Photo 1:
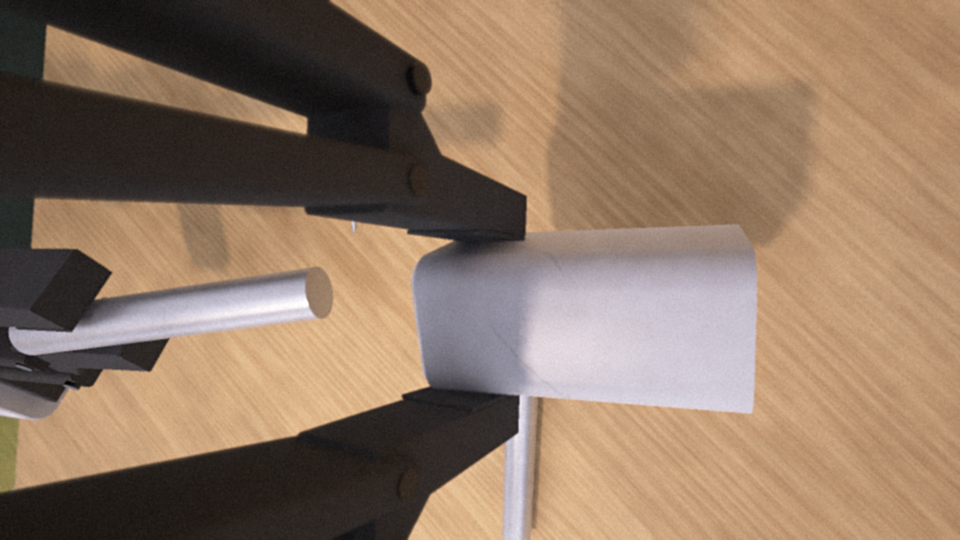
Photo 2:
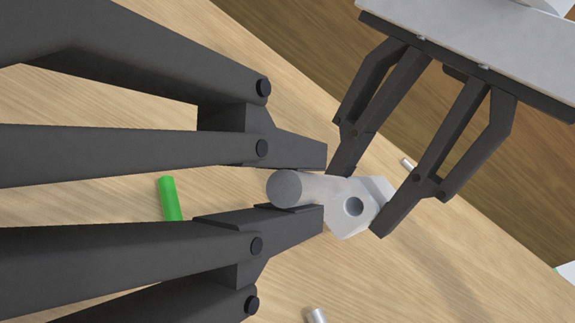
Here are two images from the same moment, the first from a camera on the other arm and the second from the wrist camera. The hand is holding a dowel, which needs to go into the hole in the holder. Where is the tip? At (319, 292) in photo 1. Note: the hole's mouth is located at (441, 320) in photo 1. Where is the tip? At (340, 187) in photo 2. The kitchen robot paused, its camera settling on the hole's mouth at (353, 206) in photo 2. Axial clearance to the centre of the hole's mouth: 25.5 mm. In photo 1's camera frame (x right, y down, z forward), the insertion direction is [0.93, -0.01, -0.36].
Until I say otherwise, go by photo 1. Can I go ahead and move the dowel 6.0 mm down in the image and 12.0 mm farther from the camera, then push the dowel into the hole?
Not yet. Swing the dowel's rear end 8° up in the image and 8° farther from the camera, pivoting on its tip. Then make that move, and push it straight in.
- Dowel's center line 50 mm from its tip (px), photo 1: (141, 317)
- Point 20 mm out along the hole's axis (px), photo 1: (368, 318)
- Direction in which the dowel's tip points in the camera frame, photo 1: [0.97, -0.13, -0.21]
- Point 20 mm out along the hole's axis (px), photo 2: (341, 209)
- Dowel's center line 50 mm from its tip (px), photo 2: (315, 187)
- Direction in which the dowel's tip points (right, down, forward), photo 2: [0.36, 0.06, 0.93]
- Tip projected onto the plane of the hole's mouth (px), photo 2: (356, 185)
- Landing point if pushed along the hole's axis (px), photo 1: (417, 293)
